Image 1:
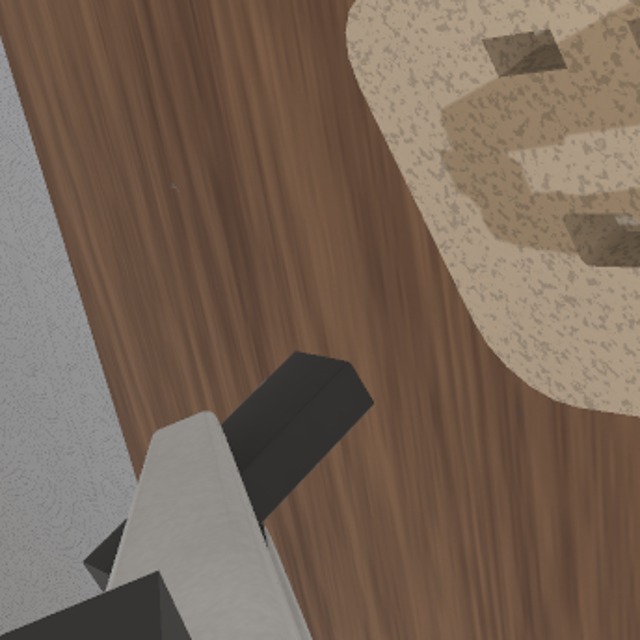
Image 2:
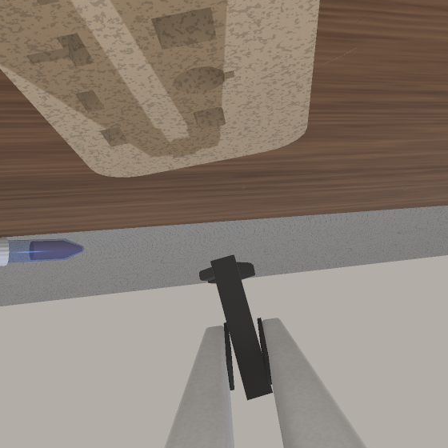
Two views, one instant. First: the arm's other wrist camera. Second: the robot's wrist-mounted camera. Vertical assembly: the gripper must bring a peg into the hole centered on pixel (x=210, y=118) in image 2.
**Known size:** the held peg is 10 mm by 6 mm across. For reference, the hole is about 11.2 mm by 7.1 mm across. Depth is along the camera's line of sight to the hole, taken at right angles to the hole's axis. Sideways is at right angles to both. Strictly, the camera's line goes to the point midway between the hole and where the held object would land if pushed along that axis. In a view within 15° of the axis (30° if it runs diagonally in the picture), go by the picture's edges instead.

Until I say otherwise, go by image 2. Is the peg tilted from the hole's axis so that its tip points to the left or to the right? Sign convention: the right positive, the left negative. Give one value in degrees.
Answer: -5

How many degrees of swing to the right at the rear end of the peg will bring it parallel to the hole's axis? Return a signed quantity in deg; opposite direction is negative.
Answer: -5

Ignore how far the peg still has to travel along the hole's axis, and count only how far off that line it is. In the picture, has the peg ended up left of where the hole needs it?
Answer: Yes

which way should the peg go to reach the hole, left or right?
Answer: right
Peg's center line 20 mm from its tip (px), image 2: (245, 342)
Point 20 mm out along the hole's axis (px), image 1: (497, 341)
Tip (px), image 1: (333, 377)
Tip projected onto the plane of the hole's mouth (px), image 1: (525, 213)
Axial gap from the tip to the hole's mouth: 33.5 mm
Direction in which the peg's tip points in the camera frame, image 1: [0.68, -0.57, 0.46]
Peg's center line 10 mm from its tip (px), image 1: (272, 440)
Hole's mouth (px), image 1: (608, 240)
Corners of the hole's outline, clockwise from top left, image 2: (192, 112), (222, 106), (226, 124), (198, 130)
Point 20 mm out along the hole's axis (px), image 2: (223, 194)
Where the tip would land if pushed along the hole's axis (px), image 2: (201, 138)

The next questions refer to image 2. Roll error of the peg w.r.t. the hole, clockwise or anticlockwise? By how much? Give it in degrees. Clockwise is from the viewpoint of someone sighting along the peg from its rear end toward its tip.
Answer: 3 degrees clockwise

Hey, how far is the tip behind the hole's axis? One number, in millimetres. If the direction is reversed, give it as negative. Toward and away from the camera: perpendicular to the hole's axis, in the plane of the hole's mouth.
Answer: 11.3
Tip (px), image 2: (223, 261)
